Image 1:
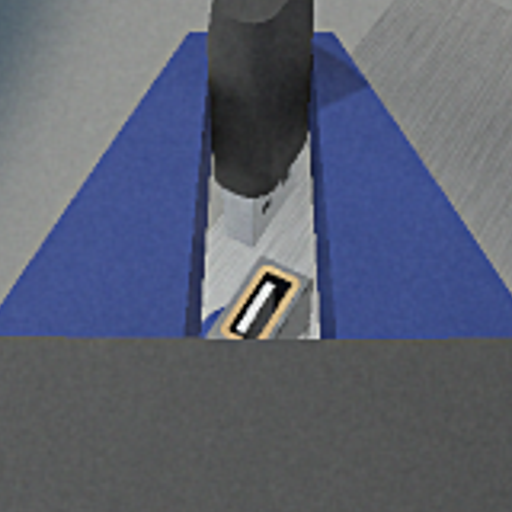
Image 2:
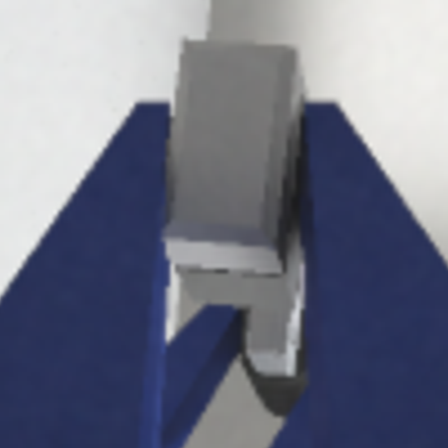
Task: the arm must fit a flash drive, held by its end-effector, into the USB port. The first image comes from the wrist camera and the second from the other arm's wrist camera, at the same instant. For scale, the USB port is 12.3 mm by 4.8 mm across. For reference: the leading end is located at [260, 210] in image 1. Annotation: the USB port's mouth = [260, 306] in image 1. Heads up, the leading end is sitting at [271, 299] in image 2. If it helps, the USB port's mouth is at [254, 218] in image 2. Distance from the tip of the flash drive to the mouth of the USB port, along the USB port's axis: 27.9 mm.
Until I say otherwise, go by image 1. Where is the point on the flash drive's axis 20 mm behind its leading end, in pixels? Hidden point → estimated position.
[261, 115]
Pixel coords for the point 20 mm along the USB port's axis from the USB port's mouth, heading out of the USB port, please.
[260, 234]
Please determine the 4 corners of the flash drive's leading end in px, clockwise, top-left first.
[267, 172], [296, 185], [253, 249], [223, 235]
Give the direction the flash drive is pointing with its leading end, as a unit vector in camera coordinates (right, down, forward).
[0.01, 0.58, 0.82]
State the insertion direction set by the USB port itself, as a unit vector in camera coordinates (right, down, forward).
[0.01, 0.58, 0.82]
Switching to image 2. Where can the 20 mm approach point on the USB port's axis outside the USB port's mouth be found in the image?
[272, 271]
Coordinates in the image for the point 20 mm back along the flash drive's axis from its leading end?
[285, 337]
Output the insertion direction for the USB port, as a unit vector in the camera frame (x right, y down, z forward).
[-0.12, -0.24, -0.96]
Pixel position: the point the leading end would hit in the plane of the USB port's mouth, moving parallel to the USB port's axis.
[246, 231]
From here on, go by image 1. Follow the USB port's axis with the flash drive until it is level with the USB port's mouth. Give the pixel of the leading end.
[260, 314]
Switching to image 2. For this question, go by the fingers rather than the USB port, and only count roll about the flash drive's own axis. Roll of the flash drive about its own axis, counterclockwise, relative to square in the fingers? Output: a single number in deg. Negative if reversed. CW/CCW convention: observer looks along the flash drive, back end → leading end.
-29
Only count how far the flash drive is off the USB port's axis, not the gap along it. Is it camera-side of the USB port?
Yes.
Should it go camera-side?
No.
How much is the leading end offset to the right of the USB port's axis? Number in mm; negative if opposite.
-1.2
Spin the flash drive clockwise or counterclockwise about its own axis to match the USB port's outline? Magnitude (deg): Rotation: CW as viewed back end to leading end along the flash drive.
0°
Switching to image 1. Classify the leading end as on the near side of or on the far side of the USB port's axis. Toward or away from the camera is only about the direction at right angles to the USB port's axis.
near side
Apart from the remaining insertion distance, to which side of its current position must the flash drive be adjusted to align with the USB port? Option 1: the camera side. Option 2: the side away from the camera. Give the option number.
2
